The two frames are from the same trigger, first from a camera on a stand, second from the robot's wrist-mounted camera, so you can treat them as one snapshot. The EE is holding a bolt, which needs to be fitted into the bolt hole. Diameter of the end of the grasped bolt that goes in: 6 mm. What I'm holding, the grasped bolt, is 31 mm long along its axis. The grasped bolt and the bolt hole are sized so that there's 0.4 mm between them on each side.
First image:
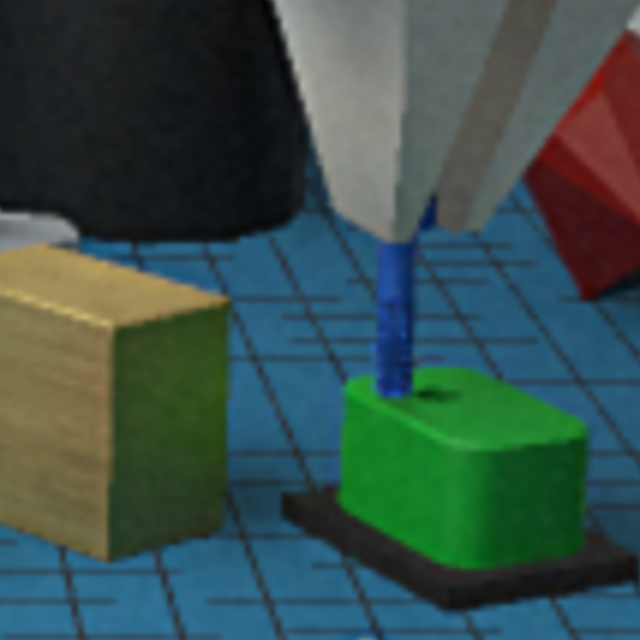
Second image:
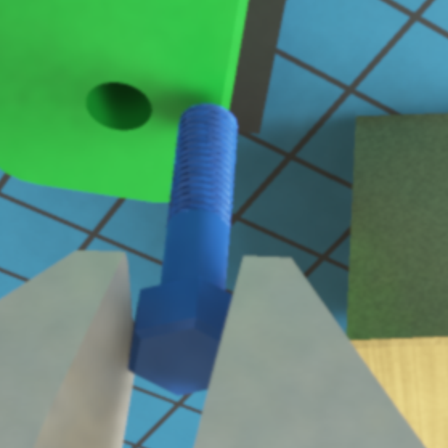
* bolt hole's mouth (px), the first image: [437, 395]
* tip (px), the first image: [393, 391]
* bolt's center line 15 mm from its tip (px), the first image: [396, 296]
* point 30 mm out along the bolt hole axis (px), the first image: [448, 204]
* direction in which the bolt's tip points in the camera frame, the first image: [-0.05, 0.91, 0.40]
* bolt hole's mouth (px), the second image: [119, 106]
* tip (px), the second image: [208, 123]
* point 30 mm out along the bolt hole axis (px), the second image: [67, 334]
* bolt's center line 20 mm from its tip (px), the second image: [194, 266]
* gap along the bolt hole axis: 2.1 mm
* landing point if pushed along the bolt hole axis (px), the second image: [210, 110]
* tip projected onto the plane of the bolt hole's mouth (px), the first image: [392, 404]
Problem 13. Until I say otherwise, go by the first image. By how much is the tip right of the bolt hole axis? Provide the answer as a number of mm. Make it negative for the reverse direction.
-6.8
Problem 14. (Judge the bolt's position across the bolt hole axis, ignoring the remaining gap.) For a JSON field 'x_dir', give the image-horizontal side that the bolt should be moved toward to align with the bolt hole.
right
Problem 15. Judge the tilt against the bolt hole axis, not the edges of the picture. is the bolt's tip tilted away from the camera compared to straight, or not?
yes
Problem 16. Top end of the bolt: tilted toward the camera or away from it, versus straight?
Toward
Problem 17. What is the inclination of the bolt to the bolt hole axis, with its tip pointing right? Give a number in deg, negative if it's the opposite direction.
1
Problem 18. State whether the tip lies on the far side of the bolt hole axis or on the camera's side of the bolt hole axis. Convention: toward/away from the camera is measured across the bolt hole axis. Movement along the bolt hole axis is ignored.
camera's side
